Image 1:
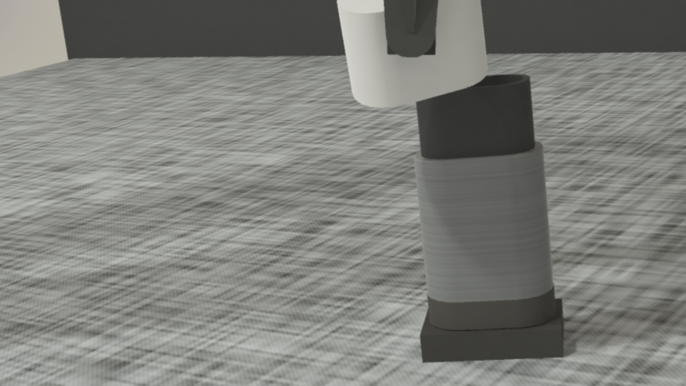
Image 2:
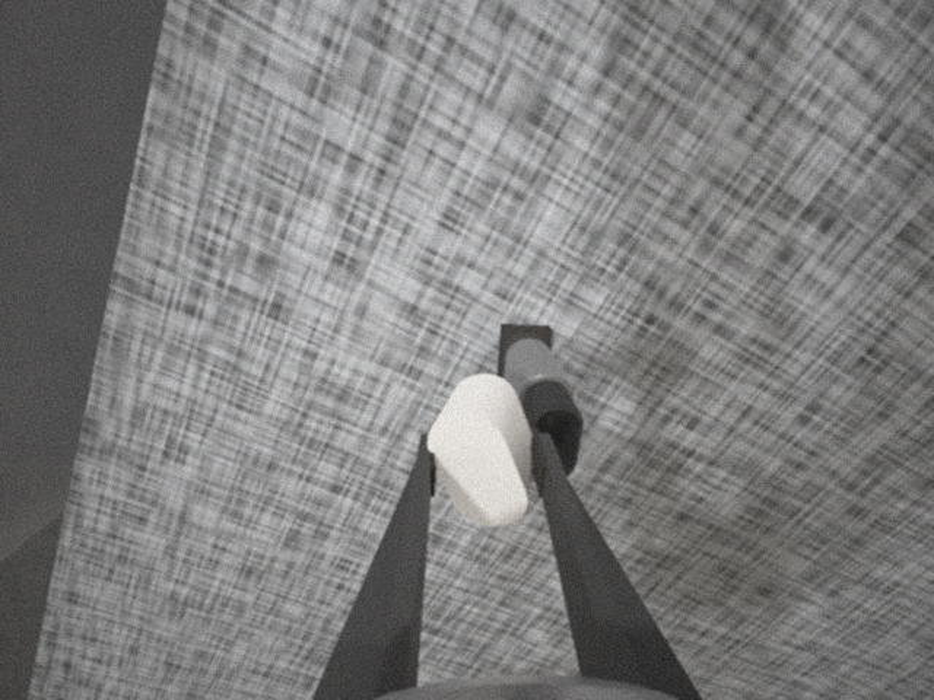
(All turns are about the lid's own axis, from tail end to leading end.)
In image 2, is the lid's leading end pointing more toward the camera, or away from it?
away
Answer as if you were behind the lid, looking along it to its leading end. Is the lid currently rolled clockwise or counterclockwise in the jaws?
counterclockwise
